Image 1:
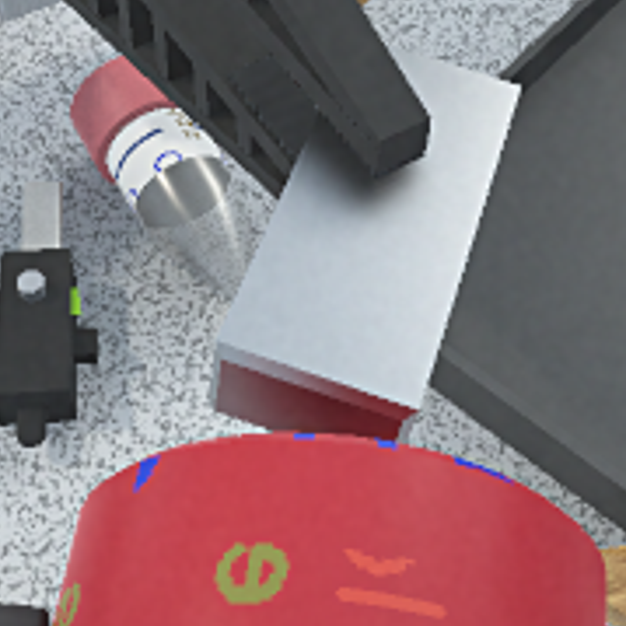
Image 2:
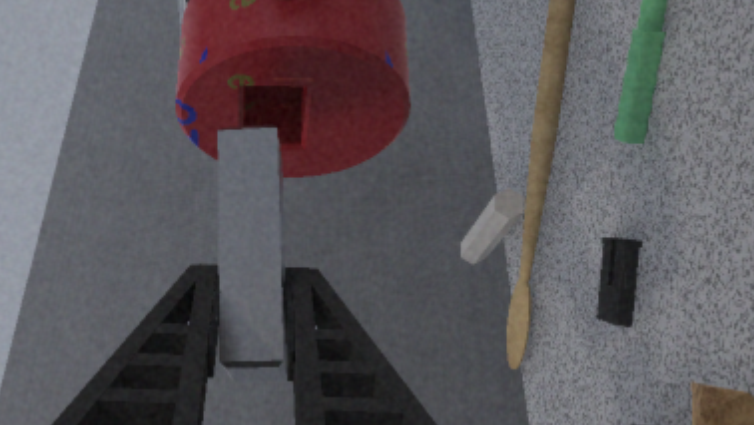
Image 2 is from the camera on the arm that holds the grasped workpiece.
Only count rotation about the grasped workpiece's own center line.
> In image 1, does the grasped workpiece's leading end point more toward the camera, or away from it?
toward
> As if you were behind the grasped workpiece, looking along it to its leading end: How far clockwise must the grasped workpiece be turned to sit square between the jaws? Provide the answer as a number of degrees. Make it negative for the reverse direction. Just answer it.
5
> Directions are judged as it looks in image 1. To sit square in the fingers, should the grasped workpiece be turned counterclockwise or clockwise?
counterclockwise
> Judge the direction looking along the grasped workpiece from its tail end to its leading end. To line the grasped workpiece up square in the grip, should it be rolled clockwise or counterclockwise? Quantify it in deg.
clockwise, 5 degrees
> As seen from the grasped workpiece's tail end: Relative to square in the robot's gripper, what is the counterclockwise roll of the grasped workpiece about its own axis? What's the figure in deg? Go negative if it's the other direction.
5
